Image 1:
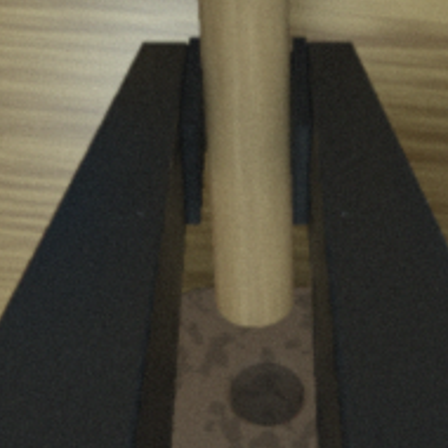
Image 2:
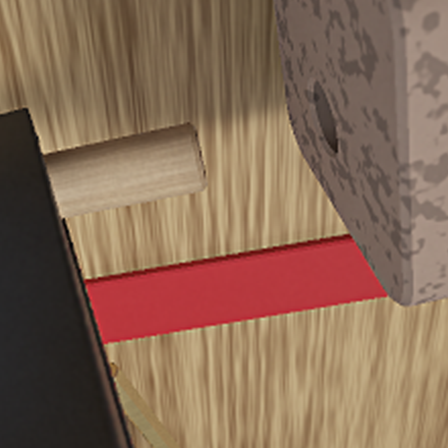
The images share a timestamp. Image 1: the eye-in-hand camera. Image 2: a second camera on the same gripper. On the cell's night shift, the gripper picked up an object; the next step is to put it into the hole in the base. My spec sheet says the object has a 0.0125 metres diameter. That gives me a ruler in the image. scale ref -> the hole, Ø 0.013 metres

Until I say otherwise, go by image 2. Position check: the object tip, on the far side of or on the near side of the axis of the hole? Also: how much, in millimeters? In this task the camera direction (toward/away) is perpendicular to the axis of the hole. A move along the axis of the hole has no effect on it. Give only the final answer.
far side, 2.1 mm

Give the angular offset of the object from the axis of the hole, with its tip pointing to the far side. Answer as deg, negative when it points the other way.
-7

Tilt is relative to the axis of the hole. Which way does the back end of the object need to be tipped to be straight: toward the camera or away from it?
The back end needs to be tipped toward the camera.
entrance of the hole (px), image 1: [267, 390]
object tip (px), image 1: [255, 303]
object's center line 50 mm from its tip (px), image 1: [244, 27]
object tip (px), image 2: [201, 155]
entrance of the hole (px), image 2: [322, 117]
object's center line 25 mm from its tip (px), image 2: [66, 183]
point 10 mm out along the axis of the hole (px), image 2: [264, 133]
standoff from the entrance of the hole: 21.3 mm
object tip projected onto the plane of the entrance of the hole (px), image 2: [320, 123]
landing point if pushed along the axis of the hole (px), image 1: [255, 385]

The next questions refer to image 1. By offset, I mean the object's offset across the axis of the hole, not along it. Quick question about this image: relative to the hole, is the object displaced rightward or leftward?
It's displaced leftward.

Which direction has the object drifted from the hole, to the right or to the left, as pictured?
It has drifted to the left.

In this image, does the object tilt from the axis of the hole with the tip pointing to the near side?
yes

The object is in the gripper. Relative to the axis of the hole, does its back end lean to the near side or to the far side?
far side
